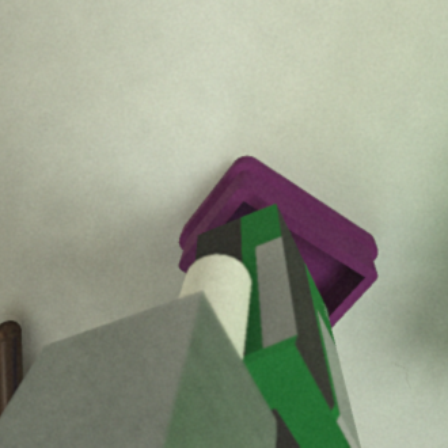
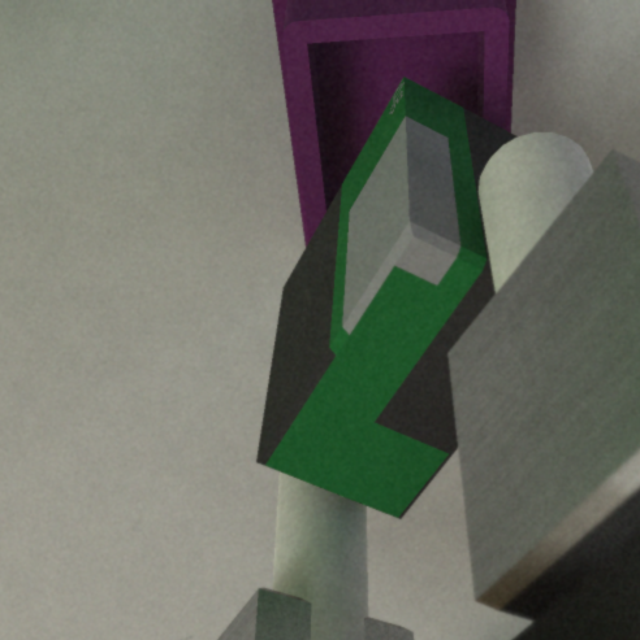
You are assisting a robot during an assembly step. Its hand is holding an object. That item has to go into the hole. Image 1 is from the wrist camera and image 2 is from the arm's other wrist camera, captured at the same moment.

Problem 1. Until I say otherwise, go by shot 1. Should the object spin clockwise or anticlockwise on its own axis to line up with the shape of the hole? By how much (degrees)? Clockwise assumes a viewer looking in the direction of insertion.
anticlockwise, 31.9 degrees

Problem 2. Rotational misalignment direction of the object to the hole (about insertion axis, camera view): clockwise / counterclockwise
clockwise

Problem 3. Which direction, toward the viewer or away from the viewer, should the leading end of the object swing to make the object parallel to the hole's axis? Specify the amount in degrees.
away, 3.7 degrees

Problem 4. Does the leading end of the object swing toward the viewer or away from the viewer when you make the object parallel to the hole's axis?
away

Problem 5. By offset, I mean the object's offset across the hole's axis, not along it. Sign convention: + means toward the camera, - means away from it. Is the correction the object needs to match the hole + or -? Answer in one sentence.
The correction is -.

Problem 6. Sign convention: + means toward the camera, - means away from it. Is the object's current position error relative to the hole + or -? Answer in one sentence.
The error is +.

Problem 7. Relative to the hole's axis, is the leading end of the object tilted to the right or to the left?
left

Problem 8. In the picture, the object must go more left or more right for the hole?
More right

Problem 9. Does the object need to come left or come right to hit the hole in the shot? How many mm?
Right, 3.5 mm
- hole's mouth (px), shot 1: (280, 271)
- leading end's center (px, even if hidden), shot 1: (266, 271)
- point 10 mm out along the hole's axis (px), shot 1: (280, 298)
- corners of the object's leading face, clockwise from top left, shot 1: (203, 234), (273, 205), (322, 305), (260, 330)
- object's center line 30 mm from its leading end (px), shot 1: (277, 382)
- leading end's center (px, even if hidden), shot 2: (400, 216)
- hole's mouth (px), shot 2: (401, 170)
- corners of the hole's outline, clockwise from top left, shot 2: (307, 43), (484, 31), (480, 275), (334, 283)
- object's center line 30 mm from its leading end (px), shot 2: (403, 344)
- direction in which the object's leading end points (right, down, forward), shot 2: [0.03, -0.61, 0.79]
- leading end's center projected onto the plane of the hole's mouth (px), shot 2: (399, 198)
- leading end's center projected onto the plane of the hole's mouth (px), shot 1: (267, 261)
